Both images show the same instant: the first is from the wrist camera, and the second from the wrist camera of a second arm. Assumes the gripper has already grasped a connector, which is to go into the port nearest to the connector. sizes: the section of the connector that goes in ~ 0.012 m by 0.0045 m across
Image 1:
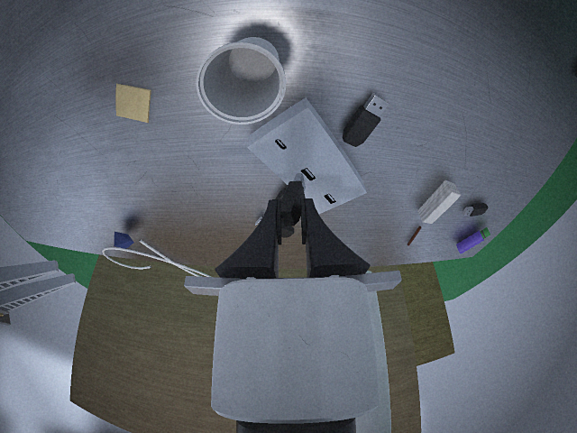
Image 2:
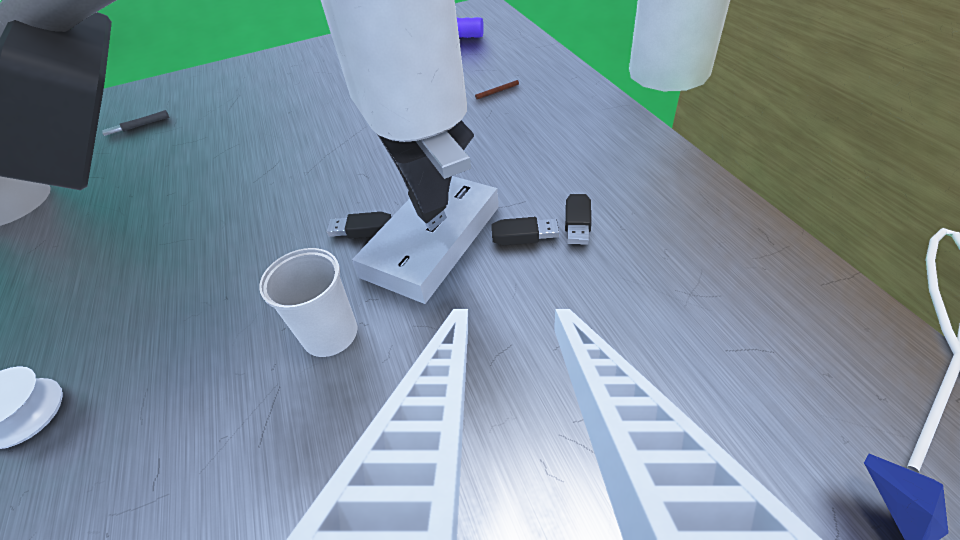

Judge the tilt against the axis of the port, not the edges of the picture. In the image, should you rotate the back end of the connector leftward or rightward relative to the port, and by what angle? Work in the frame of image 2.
Rightward, 5.8°

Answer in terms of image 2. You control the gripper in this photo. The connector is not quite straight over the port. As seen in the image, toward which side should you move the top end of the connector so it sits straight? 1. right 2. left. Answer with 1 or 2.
1

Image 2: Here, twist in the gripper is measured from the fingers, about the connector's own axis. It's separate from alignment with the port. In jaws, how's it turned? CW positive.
-12.1°

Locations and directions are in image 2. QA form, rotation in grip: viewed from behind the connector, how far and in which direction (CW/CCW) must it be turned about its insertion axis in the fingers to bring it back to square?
12.1° CW

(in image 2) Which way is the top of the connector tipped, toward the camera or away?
toward

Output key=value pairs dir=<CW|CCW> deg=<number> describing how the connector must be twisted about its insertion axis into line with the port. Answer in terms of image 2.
dir=CCW deg=21.4

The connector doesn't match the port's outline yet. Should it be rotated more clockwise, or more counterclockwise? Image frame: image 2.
It should be rotated more counterclockwise.

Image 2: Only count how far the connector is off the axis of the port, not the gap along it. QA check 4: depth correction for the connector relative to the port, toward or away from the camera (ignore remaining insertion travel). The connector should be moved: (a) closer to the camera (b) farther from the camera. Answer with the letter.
b

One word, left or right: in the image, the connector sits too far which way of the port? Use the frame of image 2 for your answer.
right
